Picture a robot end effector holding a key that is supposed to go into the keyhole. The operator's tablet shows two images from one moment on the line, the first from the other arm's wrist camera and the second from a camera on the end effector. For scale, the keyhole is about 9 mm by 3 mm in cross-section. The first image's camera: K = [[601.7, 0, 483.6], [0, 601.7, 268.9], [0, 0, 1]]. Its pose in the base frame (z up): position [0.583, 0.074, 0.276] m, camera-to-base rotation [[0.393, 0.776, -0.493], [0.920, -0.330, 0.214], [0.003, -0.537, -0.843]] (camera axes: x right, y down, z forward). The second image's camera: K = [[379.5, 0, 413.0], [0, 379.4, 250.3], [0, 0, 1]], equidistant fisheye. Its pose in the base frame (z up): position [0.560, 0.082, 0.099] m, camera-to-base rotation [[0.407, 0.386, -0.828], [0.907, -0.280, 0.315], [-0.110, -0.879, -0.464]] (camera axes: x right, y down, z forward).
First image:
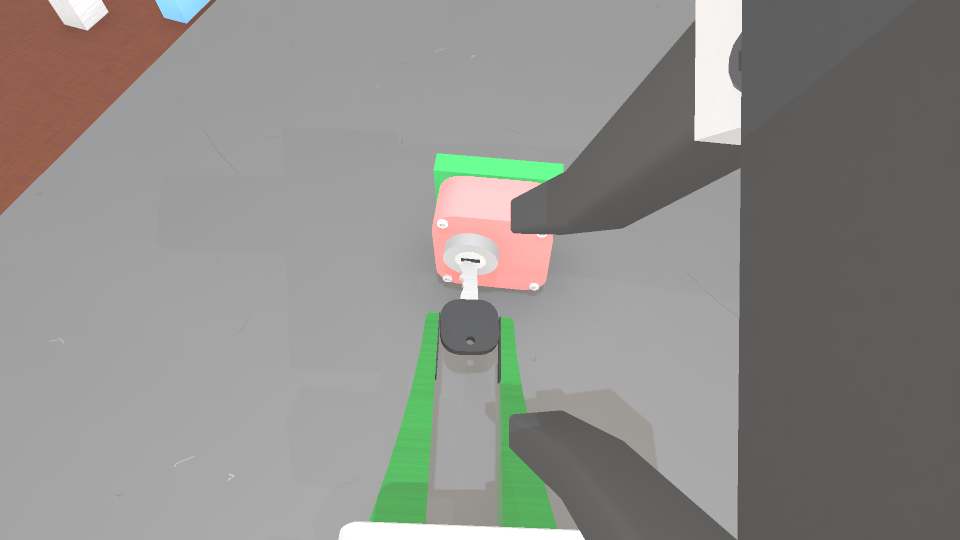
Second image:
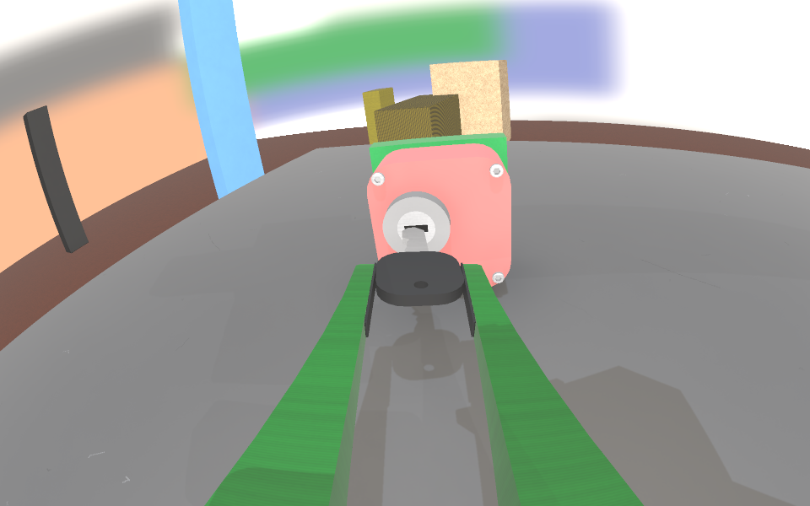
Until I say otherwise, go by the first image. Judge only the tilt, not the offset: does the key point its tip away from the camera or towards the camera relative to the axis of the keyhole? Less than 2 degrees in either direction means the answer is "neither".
neither
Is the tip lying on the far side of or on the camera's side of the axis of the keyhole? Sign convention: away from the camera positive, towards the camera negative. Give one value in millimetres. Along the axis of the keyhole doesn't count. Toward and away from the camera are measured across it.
+0.3
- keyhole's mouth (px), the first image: [470, 260]
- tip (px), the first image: [466, 262]
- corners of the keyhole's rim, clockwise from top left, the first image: [460, 257], [479, 259], [479, 263], [461, 261]
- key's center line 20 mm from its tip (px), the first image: [468, 299]
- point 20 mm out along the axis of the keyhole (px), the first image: [465, 297]
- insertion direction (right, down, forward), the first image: [0.11, -0.84, 0.53]
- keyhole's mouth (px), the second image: [416, 228]
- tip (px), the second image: [411, 230]
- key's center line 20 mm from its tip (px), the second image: [415, 254]
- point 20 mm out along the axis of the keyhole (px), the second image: [411, 254]
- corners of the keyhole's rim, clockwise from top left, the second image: [404, 226], [427, 224], [428, 231], [405, 233]
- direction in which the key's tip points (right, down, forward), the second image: [-0.06, -0.45, 0.89]
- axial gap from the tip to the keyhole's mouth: 1.1 mm
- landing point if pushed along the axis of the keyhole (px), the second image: [412, 229]
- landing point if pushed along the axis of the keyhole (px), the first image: [467, 260]
